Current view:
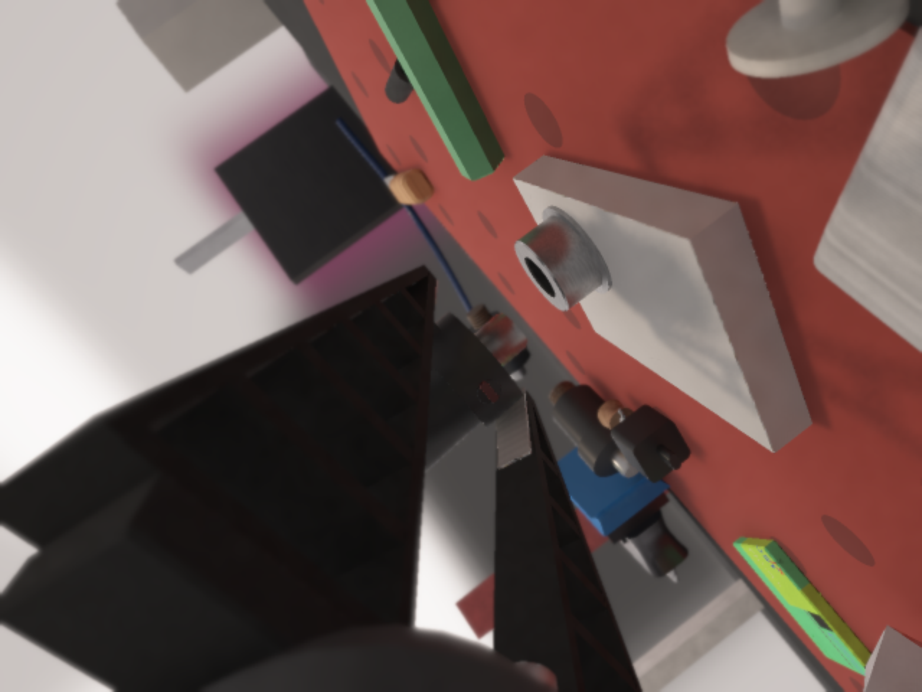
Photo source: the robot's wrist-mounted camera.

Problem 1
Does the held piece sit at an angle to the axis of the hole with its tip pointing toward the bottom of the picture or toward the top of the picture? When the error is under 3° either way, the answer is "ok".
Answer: Up

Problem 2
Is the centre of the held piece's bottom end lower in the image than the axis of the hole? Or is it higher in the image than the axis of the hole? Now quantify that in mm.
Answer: 5.8 mm lower
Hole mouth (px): [539, 277]
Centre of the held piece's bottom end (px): [514, 327]
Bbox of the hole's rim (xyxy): [525, 258, 554, 295]
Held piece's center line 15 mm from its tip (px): [465, 371]
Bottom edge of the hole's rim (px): [553, 295]
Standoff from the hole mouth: 11.8 mm
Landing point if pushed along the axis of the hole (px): [555, 297]
